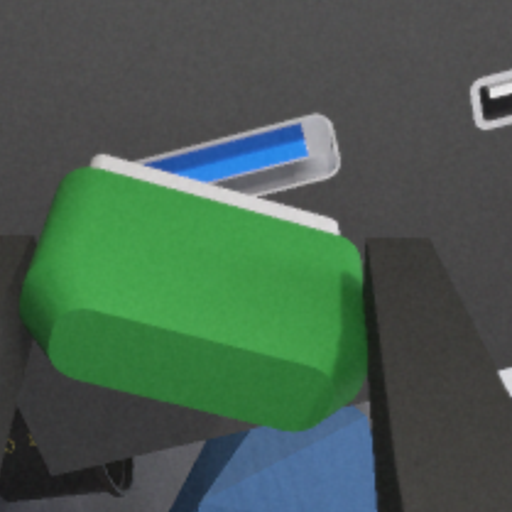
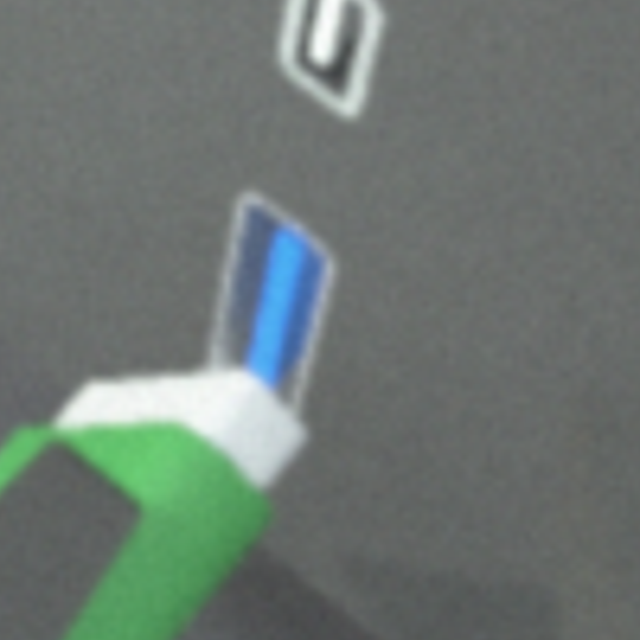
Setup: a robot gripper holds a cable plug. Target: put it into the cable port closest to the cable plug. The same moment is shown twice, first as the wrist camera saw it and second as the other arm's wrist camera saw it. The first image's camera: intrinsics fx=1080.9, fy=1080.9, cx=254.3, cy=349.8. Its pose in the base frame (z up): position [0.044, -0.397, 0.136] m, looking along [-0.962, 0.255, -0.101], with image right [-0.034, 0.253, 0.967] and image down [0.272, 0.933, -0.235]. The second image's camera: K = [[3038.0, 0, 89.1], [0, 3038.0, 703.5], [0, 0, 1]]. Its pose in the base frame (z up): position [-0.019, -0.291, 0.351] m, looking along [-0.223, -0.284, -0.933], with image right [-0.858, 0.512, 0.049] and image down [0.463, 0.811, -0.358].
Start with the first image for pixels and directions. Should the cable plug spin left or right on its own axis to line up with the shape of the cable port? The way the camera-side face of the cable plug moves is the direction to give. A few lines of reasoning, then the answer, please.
Across its leading end, its midline runs from (86, 177) to (331, 245)
Matched to the cable port, that would run from (91, 237) to (336, 185)
So it's rolled about 31° right
Answer: Left
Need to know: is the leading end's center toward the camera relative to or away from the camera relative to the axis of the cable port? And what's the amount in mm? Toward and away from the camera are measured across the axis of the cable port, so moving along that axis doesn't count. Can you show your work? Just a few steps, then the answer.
The first image: leading end at (211, 212), cable port at (213, 174)
The second image: leading end at (192, 409), cable port at (267, 323)
Let g be the gap along the axis, d the offset away from the first image's camera, and s the offset to the right in the first image
s ≈ -0.5 mm
In the first image it looks 4.8 mm out along the axis: 0.42 g + 0.91 d = 4.8
In the second image it looks 9.5 mm out along the axis: 0.91 g - 0.01 d - 0.42 s = 9.5
Solving: g = 10.2 mm, d = 0.6 mm
Answer: Away, 0.6 mm
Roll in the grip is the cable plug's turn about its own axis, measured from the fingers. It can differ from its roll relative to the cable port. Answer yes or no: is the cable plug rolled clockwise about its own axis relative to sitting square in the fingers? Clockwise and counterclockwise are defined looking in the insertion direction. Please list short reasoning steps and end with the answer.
Across its leading end, its midline runs from (86, 177) to (331, 245)
Square in the fingers, that would run from (84, 211) to (339, 212)
So it's rolled about 18° clockwise
Answer: Yes
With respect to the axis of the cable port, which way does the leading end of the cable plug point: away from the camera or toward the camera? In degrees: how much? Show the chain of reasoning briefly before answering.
Leading end at (211, 212)
30 mm back along its center line: (195, 353)
If it were straight, that would be at (215, 339)
The difference has a component of 13.6 px away from the camera
At about 7.79 px/mm, that's 13.6 / 7.79 = 1.7 mm
Its back end leans asin(1.7 / 30) = 3° that way, so its leading end points toward the camera
Answer: Toward, 3°
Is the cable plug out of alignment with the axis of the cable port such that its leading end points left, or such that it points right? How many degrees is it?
Right, 4°
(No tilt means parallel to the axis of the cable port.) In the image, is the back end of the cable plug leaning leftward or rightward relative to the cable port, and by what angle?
Leftward, 4°
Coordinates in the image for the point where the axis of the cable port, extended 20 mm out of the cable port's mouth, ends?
(216, 244)
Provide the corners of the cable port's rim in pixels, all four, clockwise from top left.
(86, 177), (326, 114), (339, 171), (107, 231)
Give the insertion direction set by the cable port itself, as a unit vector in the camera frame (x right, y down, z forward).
[-0.05, -0.56, 0.83]
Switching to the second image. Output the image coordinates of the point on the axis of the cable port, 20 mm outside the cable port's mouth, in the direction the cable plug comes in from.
(115, 481)
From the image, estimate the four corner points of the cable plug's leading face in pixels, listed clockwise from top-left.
(82, 384), (249, 368), (315, 438), (142, 446)
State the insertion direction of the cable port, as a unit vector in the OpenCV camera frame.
[0.65, -0.70, 0.30]
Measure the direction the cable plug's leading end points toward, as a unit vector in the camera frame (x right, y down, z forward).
[0.62, -0.75, 0.23]
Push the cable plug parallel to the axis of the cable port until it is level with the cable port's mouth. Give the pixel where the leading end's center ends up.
(269, 329)
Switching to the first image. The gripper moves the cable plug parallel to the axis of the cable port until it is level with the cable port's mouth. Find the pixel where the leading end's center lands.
(210, 178)
